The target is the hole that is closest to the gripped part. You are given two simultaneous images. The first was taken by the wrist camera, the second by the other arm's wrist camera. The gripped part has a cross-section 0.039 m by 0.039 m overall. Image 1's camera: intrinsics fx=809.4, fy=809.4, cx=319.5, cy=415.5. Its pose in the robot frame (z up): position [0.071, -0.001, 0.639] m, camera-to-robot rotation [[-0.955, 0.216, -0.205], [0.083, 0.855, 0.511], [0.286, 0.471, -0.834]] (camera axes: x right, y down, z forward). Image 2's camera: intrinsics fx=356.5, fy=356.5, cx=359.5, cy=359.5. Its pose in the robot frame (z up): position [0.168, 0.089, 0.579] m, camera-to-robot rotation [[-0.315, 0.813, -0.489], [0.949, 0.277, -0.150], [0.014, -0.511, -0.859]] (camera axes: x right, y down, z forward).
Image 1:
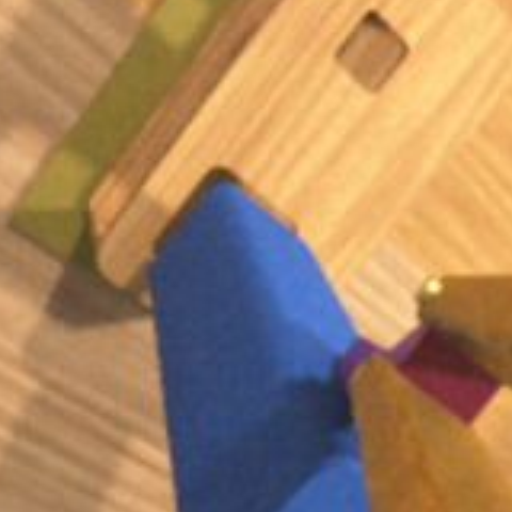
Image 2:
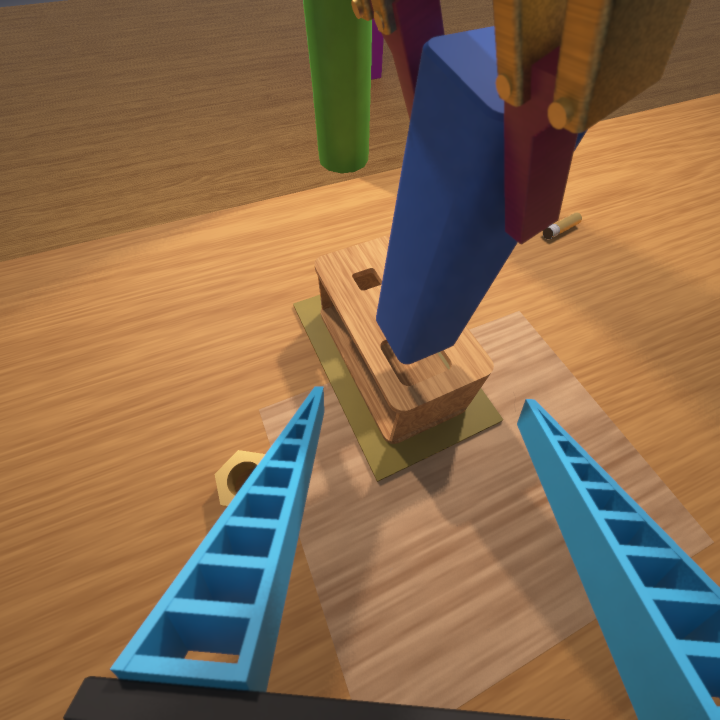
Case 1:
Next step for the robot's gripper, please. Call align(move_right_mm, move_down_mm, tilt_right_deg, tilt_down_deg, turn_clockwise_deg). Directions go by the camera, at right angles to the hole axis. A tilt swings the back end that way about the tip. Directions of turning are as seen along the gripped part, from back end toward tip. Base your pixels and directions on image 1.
align(5.0, 3.9, 4, -4, 0)

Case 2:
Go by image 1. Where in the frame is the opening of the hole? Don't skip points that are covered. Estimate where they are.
[226, 241]

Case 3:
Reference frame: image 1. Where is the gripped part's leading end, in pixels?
[230, 262]

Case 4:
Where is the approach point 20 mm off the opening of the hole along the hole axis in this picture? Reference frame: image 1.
[237, 259]

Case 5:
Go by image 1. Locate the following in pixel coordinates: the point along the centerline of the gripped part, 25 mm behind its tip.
[241, 296]

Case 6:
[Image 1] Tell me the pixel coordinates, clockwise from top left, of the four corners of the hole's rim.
[216, 157], [304, 229], [234, 316], [144, 253]

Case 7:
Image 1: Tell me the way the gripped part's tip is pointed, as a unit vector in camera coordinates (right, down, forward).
[-0.22, -0.54, 0.81]

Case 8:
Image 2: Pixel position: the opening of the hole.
[415, 354]

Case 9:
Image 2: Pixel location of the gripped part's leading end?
[415, 329]

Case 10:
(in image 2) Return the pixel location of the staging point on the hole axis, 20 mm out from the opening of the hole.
[420, 338]

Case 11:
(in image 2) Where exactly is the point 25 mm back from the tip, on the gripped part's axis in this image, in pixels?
[423, 306]

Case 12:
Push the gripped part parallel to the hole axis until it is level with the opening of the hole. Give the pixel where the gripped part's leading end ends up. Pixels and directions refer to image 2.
[407, 358]

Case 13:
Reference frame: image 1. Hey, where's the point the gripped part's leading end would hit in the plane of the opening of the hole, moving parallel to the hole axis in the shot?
[210, 231]

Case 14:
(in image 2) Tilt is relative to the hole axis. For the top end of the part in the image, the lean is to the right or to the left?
right
